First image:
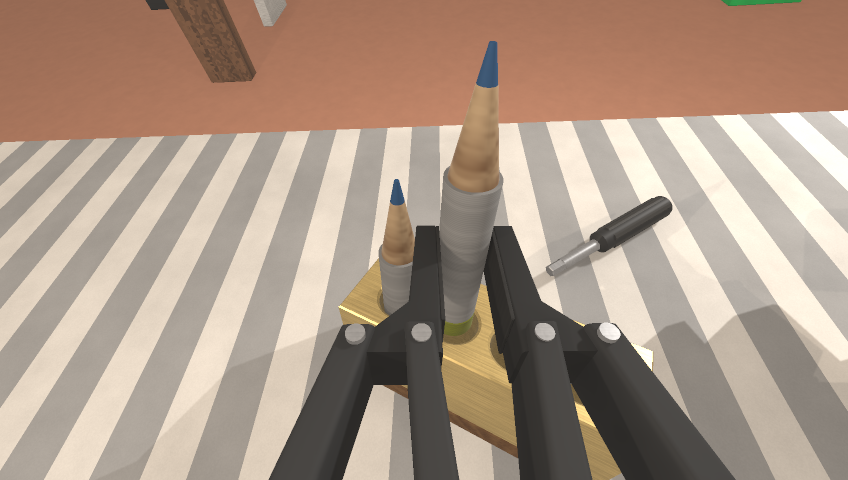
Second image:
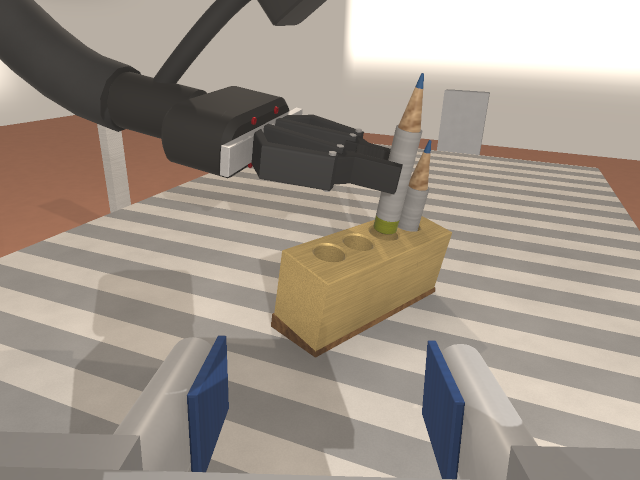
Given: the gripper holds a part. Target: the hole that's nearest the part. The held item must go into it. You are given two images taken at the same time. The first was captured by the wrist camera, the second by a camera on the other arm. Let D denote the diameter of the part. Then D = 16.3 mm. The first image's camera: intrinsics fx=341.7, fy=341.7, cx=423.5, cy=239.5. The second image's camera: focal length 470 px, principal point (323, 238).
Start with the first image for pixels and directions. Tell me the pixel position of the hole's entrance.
(455, 321)
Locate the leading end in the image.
(452, 319)
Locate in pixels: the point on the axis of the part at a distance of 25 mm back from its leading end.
(457, 282)
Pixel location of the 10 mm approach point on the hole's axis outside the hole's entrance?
(457, 307)
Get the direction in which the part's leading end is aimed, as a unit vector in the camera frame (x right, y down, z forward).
[-0.02, 0.71, 0.70]
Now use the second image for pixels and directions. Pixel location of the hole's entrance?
(384, 232)
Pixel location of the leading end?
(384, 229)
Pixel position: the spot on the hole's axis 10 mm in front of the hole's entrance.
(387, 219)
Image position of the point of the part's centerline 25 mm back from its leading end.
(392, 196)
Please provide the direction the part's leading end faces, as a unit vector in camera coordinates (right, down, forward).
[-0.15, 0.86, 0.50]
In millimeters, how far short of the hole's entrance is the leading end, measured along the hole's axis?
1.6 mm
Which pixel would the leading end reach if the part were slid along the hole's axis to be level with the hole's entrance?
(384, 231)
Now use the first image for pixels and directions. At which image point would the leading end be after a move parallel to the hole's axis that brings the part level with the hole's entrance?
(451, 321)
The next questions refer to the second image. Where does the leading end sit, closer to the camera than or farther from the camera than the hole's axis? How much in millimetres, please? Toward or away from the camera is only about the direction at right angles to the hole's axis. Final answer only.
1.5 mm farther
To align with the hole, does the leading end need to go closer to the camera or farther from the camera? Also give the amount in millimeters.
1.5 mm closer
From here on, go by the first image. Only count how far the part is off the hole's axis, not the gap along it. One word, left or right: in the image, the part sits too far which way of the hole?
left
